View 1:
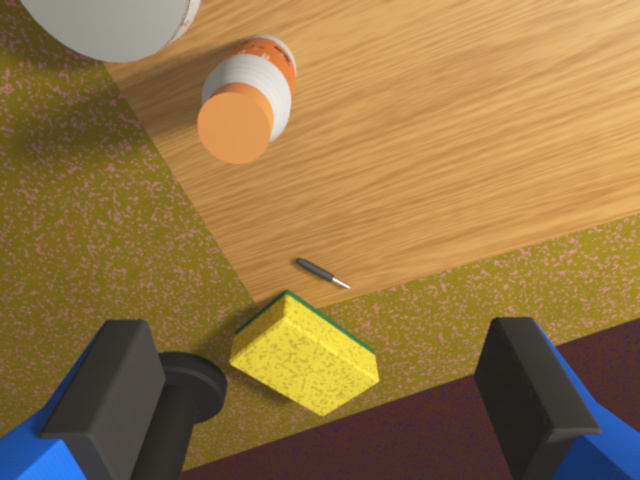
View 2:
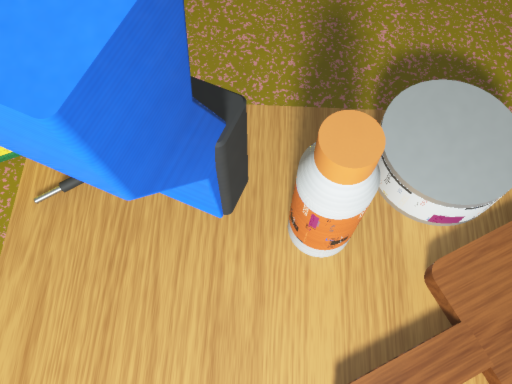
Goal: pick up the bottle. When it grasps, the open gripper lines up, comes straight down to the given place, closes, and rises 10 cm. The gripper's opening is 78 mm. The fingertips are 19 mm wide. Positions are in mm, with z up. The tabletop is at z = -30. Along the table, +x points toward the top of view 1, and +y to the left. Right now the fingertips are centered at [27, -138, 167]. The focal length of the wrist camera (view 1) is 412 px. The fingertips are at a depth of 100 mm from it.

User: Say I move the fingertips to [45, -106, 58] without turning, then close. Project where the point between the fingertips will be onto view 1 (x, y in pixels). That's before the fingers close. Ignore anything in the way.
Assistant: [244, 128]

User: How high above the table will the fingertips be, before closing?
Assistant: 88 mm

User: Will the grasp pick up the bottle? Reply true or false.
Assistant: true

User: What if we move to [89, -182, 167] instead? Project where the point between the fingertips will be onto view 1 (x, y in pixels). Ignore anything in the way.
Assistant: [602, 75]

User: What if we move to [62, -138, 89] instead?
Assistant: [317, 109]

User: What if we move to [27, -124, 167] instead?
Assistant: [265, 350]

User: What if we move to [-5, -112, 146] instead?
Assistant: [241, 366]

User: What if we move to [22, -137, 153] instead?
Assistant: [318, 321]

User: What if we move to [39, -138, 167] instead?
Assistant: [320, 312]

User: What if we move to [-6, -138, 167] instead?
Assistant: [320, 427]
